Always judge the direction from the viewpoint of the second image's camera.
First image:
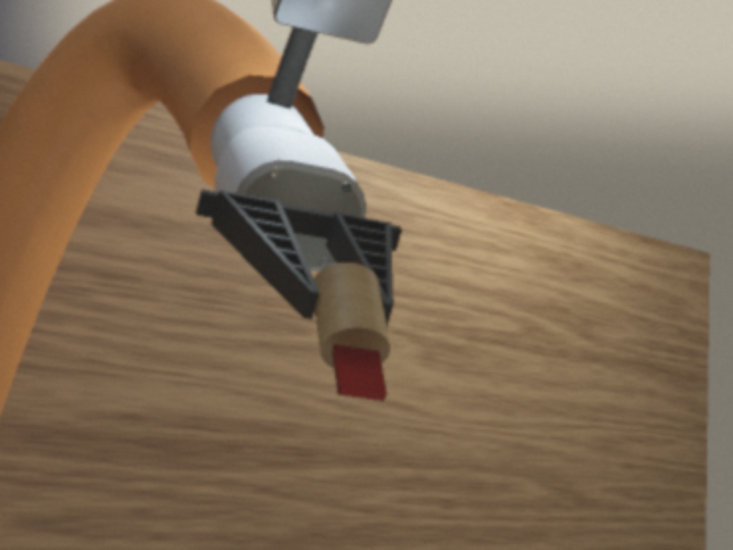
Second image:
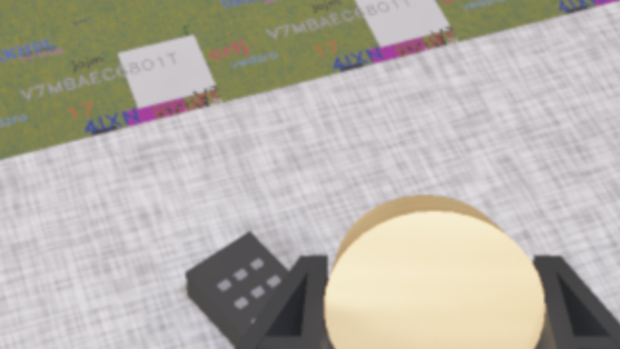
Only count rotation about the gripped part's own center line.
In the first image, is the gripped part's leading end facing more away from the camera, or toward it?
Toward

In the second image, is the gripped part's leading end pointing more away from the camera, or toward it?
Away
